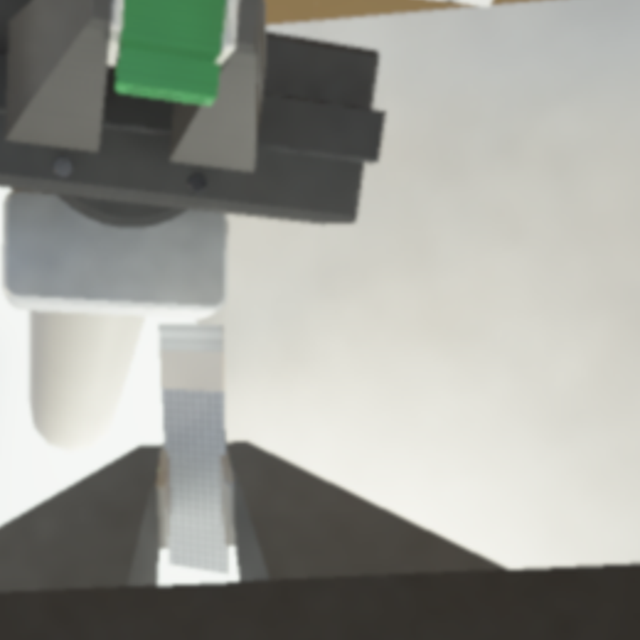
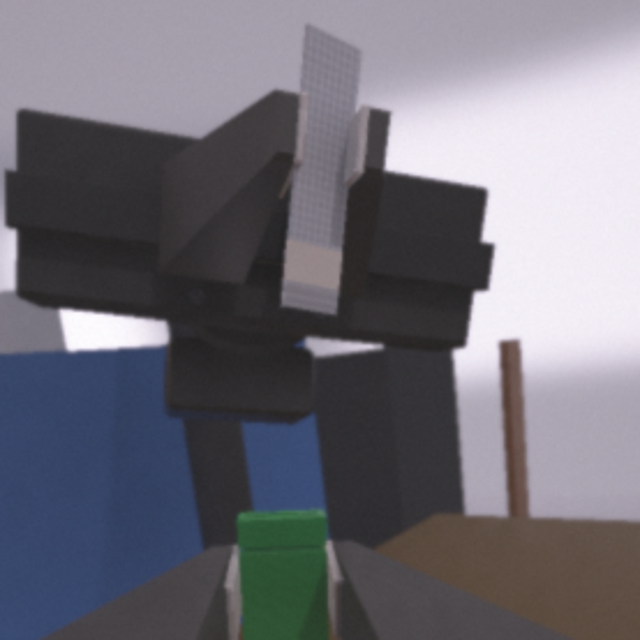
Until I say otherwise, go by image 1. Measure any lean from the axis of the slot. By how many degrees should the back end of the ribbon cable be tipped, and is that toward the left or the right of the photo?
7.1°, toward the left.
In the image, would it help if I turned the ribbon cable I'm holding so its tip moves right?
Yes
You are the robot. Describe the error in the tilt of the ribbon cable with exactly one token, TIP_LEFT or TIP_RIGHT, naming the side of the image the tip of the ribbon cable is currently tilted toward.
TIP_LEFT
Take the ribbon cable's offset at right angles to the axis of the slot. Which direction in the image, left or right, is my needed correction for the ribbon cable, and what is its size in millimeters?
Left, 6.5 mm
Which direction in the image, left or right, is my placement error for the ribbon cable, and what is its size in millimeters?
Right, 6.5 mm
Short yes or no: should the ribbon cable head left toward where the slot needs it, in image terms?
Yes
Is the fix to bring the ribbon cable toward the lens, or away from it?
Away from the lens, 4.8 mm.
